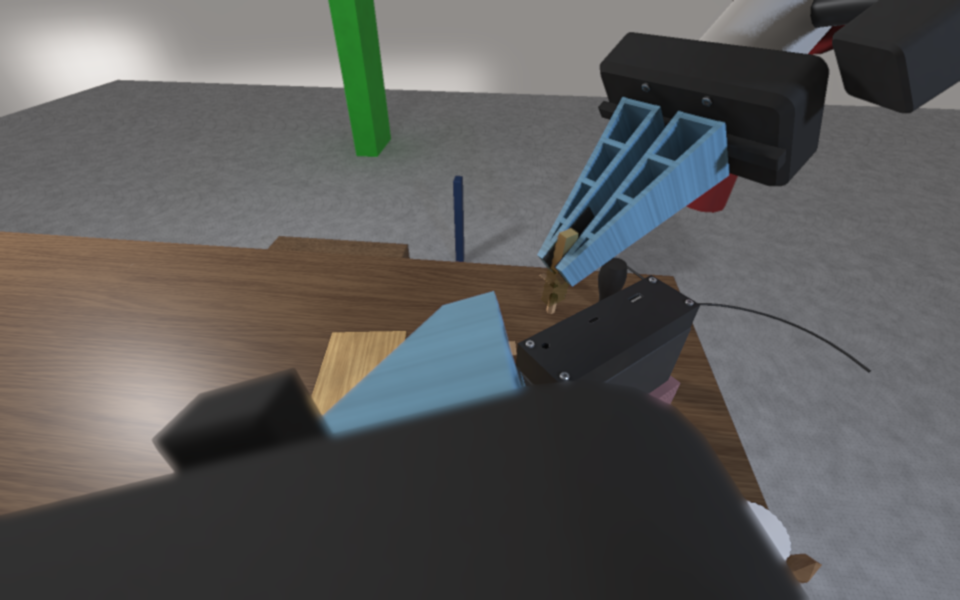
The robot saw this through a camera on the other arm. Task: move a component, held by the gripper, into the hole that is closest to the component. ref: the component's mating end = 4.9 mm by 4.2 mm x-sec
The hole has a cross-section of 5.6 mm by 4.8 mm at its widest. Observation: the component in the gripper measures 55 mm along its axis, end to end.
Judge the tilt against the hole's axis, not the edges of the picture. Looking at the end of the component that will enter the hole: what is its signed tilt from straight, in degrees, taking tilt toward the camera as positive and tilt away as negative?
-3°
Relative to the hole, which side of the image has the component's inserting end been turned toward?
Left
